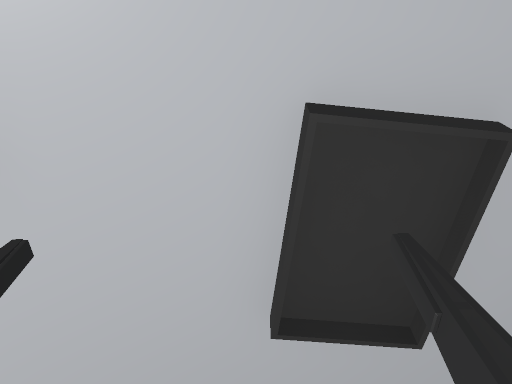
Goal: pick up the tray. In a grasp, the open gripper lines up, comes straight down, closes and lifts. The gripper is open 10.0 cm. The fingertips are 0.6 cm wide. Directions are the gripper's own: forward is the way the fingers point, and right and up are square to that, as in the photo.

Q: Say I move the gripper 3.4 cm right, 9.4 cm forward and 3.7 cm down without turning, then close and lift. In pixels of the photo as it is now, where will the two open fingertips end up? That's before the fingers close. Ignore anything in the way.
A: (203, 195) and (388, 192)

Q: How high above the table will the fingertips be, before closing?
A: 1.1 cm

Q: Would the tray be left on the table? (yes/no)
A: no

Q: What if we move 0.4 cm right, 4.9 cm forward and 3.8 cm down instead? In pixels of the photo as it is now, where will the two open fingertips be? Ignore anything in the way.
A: (122, 250) and (350, 246)

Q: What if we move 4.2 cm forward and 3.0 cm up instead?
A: (69, 101) and (364, 95)

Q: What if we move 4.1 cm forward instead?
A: (88, 180) and (355, 176)

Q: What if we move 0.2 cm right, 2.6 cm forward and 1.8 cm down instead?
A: (90, 244) and (366, 240)

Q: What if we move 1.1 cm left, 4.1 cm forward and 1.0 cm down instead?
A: (67, 203) and (325, 199)

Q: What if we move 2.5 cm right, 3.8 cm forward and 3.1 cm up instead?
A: (137, 99) and (445, 93)
